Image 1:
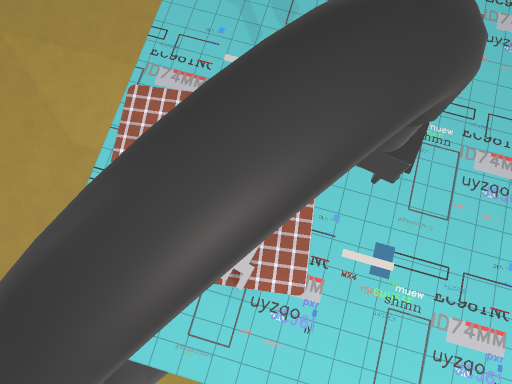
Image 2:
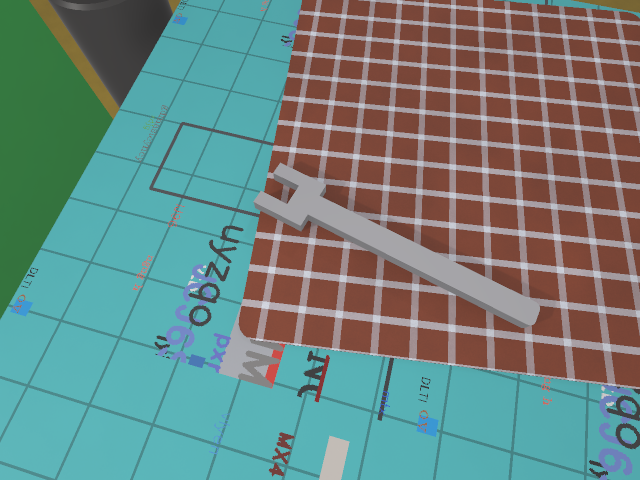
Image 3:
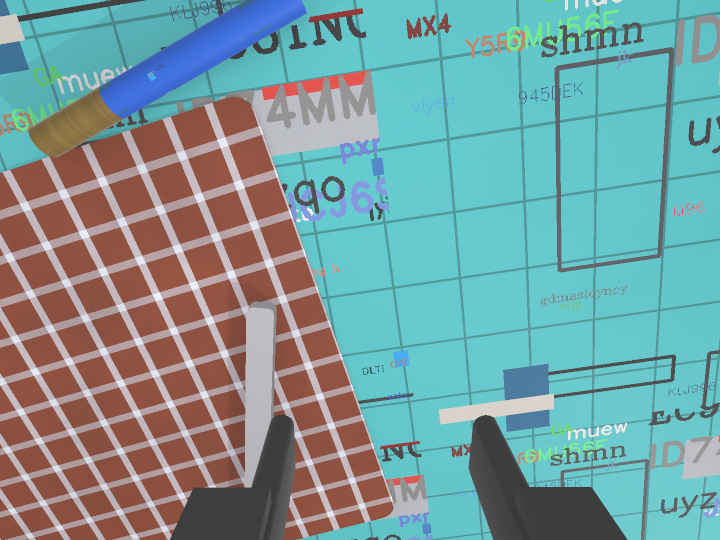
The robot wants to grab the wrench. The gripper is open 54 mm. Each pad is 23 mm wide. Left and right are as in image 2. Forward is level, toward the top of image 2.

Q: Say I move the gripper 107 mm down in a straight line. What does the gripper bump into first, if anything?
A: Nothing
